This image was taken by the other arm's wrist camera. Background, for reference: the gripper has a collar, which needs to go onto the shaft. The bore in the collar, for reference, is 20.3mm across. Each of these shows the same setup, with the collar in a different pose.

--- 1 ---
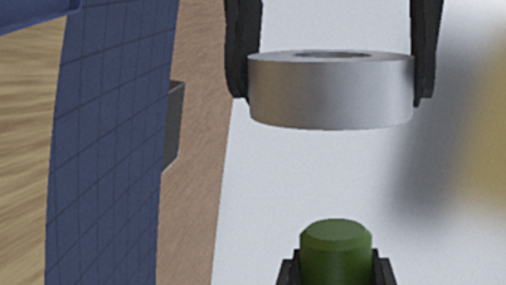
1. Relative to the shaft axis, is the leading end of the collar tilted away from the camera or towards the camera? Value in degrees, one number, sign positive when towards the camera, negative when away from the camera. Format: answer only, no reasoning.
0
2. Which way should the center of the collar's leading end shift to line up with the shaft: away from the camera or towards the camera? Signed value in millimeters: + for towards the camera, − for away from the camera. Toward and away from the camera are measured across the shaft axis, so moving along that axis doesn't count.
+4.2
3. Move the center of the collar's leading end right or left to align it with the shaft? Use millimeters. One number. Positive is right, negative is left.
+0.7
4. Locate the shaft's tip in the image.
(335, 228)
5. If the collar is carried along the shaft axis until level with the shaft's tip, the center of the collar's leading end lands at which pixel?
(332, 222)

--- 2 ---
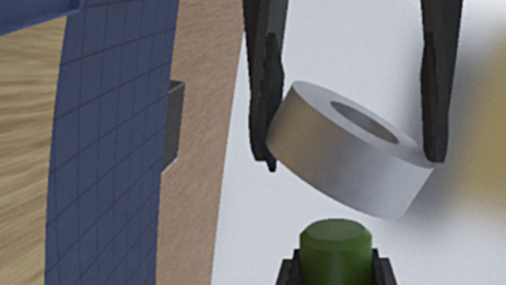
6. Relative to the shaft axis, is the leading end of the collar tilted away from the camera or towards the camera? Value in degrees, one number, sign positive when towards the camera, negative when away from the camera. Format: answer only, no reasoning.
-2
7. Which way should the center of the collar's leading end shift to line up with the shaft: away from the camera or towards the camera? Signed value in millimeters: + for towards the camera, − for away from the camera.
+1.8
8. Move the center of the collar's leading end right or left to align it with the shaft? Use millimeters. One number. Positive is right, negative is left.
-0.2
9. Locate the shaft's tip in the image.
(335, 228)
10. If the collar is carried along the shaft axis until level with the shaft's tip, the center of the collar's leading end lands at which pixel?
(336, 226)

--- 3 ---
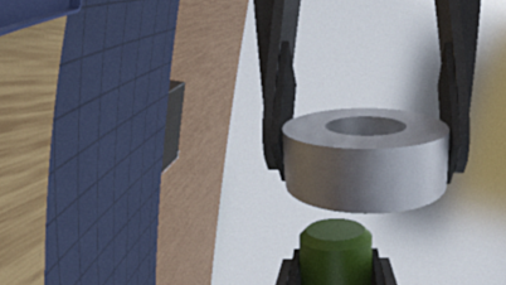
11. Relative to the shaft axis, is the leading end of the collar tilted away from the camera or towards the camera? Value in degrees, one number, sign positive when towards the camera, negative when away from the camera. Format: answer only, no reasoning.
-2
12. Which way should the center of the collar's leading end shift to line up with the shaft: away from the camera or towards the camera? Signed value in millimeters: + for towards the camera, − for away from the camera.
+0.4
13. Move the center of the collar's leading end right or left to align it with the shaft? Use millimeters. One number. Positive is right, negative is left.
-8.0
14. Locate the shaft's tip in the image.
(335, 228)
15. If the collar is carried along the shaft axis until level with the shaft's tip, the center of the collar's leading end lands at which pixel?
(365, 228)

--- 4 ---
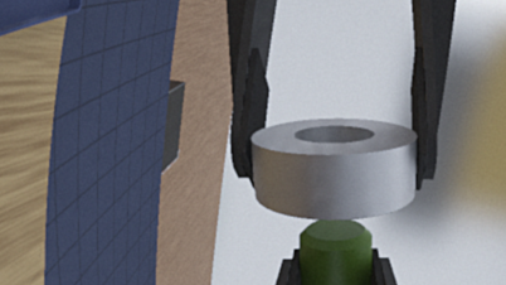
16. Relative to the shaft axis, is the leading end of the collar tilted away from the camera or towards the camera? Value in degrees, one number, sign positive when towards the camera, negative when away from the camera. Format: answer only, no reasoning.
0
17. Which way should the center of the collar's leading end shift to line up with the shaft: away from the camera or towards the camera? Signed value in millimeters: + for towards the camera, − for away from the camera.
0.0
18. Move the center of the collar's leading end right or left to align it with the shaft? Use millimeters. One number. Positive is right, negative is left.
0.0
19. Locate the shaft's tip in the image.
(335, 228)
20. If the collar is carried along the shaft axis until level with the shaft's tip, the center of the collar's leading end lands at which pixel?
(335, 228)

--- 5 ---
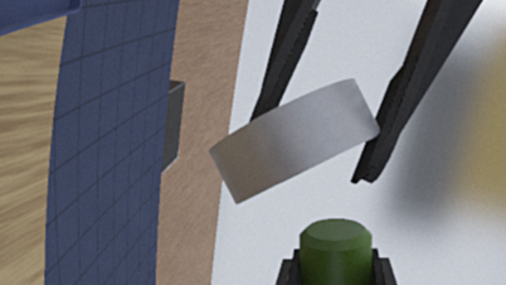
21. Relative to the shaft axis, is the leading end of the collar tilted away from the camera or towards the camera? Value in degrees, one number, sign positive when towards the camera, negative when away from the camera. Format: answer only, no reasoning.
+15
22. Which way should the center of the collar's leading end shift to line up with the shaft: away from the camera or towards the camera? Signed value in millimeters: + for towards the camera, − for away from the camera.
+0.1
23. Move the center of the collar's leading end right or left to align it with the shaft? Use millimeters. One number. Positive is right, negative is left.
+6.6
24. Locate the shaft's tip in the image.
(335, 228)
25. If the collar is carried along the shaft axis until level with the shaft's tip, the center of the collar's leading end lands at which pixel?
(310, 229)

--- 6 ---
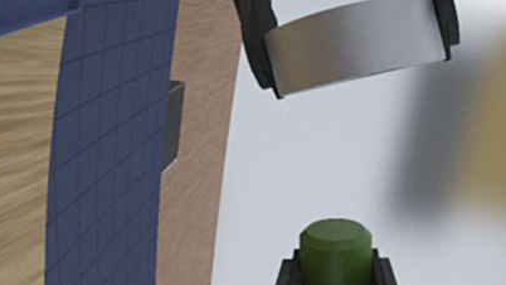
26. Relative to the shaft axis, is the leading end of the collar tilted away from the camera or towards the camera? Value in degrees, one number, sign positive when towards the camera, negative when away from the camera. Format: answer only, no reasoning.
+8
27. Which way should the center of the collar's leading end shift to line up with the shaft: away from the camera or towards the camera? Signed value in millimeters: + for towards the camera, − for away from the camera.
0.0
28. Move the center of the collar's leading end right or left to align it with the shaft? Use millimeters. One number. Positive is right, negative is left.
-7.1
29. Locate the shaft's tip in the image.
(335, 228)
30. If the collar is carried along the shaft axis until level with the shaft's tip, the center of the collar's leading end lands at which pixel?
(362, 228)

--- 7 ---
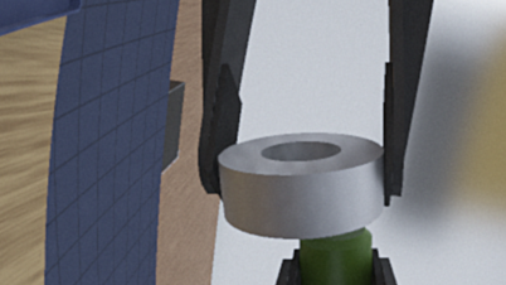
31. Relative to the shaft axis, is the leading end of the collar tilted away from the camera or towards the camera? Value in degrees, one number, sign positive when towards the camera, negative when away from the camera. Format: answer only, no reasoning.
0
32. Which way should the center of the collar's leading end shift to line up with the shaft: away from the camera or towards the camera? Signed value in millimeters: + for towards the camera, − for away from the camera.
-1.2
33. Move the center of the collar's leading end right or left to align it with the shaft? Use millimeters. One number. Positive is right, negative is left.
+8.2
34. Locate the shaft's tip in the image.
(335, 228)
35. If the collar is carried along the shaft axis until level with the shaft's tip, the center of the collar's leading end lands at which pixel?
(304, 231)

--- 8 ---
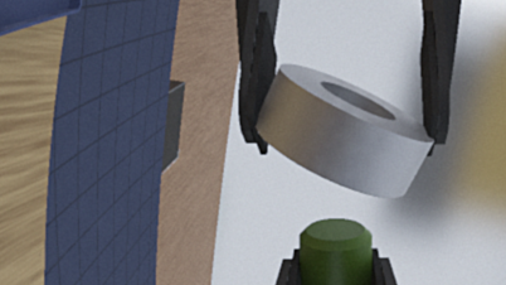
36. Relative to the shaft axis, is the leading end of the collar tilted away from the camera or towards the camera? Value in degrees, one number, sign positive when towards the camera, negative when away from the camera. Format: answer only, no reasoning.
-3
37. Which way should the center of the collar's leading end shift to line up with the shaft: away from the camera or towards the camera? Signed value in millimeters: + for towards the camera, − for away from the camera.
-1.6
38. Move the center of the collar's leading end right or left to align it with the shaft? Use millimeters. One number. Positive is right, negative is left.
+0.7
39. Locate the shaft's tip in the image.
(335, 228)
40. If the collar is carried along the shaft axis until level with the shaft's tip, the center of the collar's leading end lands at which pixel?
(333, 231)
